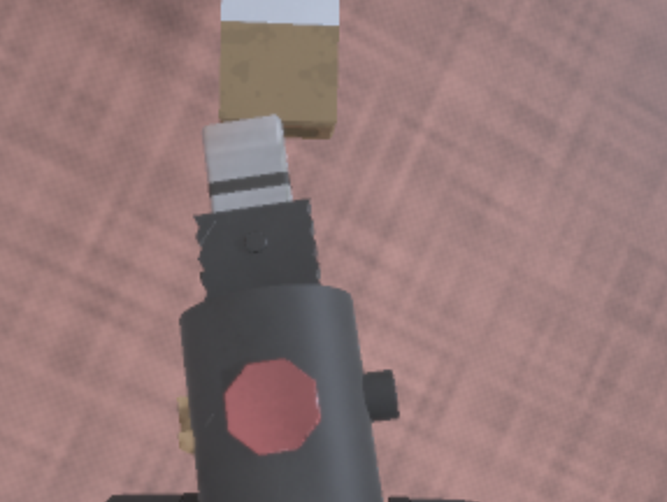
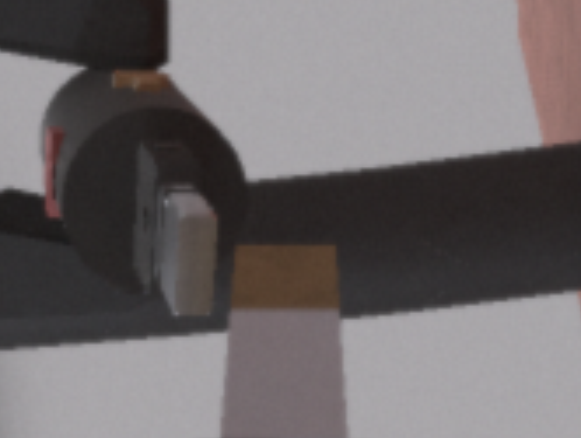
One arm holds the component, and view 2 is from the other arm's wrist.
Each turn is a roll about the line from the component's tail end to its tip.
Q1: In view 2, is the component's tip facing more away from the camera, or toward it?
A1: toward
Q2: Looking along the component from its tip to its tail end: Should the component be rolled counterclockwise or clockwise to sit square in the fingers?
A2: counterclockwise
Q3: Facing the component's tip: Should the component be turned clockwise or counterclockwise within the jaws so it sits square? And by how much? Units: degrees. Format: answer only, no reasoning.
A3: counterclockwise, 4 degrees
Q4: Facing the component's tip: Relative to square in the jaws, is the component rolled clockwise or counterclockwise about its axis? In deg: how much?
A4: clockwise, 4 degrees
